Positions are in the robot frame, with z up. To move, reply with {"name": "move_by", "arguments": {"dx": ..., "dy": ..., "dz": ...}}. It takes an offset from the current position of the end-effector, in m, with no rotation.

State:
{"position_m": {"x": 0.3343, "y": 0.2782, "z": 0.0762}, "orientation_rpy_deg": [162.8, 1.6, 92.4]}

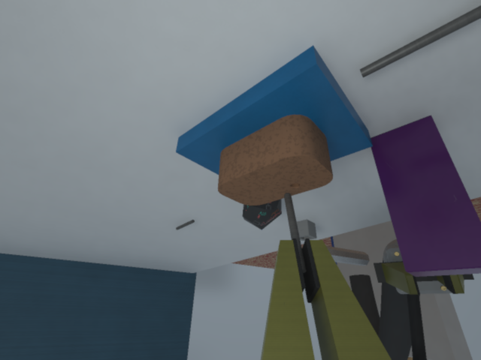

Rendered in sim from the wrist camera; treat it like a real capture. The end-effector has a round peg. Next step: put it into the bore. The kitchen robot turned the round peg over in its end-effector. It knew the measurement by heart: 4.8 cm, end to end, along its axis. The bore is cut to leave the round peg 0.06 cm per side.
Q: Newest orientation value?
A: [162.8, 1.6, 92.4]

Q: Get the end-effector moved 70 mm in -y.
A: {"name": "move_by", "arguments": {"dx": 0.0000, "dy": -0.0700, "dz": 0.0000}}
